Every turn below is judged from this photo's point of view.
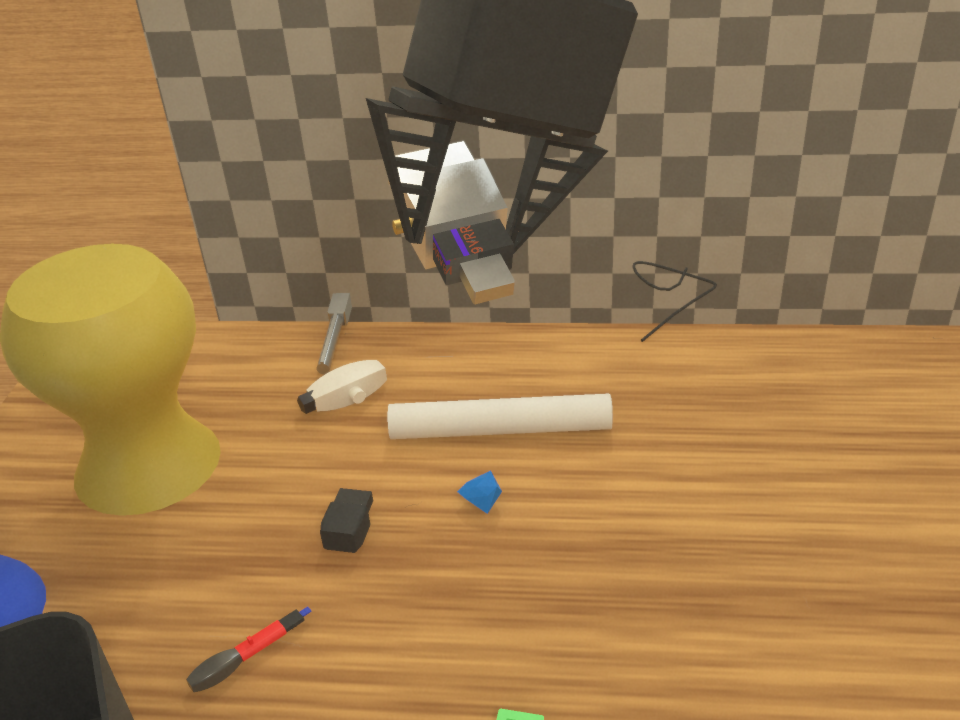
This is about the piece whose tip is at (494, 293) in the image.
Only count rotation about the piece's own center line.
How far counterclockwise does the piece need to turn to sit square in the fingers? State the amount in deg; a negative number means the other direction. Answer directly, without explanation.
-25
